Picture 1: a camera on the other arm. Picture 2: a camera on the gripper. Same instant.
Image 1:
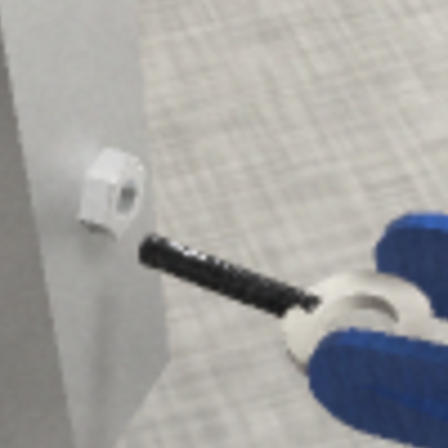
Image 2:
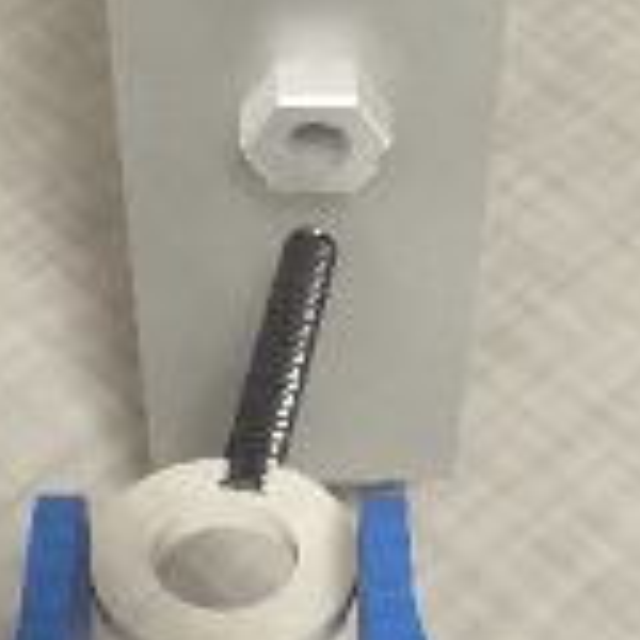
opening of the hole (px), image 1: [127, 198]
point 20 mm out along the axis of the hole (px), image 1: [249, 234]
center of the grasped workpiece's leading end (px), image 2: [311, 247]
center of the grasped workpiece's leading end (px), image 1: [147, 249]
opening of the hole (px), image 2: [316, 149]
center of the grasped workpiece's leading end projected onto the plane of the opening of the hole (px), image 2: [311, 223]
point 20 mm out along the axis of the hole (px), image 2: [320, 330]
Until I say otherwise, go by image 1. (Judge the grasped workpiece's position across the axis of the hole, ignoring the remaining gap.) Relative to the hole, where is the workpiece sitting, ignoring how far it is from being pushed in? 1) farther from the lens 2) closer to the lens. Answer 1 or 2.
1
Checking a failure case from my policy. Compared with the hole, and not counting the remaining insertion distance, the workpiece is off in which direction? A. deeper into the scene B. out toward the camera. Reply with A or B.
A
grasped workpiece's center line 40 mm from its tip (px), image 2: [220, 582]
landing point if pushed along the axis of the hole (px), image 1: [131, 244]
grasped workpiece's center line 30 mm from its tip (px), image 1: [308, 310]
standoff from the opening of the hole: 3 mm
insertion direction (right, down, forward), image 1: [-0.88, -0.31, 0.35]
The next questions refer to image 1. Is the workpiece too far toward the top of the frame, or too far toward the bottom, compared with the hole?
Too far toward the bottom
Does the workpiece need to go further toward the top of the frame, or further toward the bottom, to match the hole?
Further toward the top
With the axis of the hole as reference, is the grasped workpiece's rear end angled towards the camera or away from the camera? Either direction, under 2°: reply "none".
towards
